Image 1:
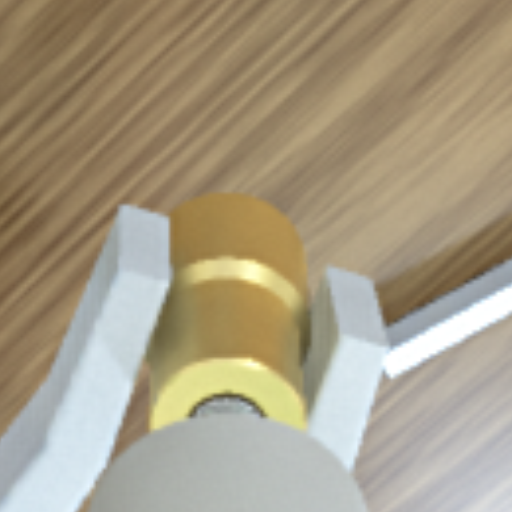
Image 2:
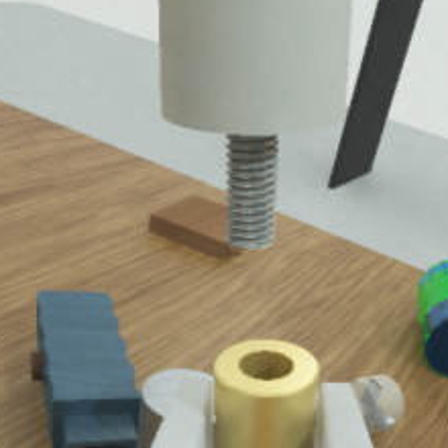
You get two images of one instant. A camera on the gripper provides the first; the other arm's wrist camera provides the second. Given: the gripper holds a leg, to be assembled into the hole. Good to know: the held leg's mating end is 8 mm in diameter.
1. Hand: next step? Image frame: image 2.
Shift the leg 3.2 mm right and 9.8 mm closer to the camera. Then guide it straight in.
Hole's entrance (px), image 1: (226, 429)
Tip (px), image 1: (226, 430)
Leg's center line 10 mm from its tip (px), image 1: (227, 483)
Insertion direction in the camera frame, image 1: [0.00, -0.49, 0.87]
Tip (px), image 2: (250, 241)
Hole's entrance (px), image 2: (266, 365)
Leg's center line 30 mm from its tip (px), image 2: (254, 20)
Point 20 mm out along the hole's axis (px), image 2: (271, 248)
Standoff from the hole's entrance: 17.3 mm
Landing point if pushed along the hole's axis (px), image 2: (248, 335)
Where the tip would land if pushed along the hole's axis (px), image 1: (225, 348)
